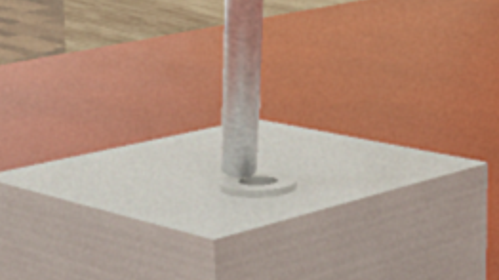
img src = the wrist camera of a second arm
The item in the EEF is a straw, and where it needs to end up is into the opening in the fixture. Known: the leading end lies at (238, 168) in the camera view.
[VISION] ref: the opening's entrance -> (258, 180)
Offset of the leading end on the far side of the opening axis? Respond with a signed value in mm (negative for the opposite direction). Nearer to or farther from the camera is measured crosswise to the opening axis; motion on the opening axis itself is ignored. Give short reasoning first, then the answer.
Leading end at (238, 168), opening at (258, 180)
Gap along the axis ≈ 1.7 mm
Pushed straight in, it lands at (239, 176)
Its miss has a component of 4.8 px away from the camera
Scale that way ≈ 1.24 px/mm
Offset = 4.8 / 1.24 = 3.9 mm
Answer: 3.9
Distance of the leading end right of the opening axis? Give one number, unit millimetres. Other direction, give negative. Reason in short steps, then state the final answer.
Leading end at (238, 168), opening at (258, 180)
Gap along the axis ≈ 1.7 mm
Pushed straight in, it lands at (239, 176)
Its miss has a component of 18.8 px left
Scale that way ≈ 5.24 px/mm
Offset = 18.8 / 5.24 = 3.6 mm
Answer: -3.6
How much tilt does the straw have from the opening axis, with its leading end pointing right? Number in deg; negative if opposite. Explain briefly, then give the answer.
Leading end at (238, 168)
30 mm back along its center line: (243, 25)
If it were straight, that would be at (231, 8)
The difference has a component of 11.8 px right
At about 5.52 px/mm, that's 11.8 / 5.52 = 2.1 mm
Its back end leans asin(2.1 / 30) = 4° that way, so its leading end points left
Answer: -4
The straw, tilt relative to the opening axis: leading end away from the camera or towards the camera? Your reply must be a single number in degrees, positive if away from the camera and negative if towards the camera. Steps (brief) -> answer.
If it were straight, the straw would be seen about 77° from end-on
It's seen about 58° from end-on
Its back end leans 77 - 58 = 19° towards the camera, so its leading end points away from the camera
Answer: 19
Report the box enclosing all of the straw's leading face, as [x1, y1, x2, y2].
[221, 158, 256, 177]
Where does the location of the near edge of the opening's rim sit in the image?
(258, 185)
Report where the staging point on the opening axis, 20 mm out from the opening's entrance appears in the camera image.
(253, 75)
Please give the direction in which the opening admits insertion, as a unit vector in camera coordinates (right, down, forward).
[0.00, 0.93, 0.37]
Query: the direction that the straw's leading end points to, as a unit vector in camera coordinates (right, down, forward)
[-0.10, 0.76, 0.64]
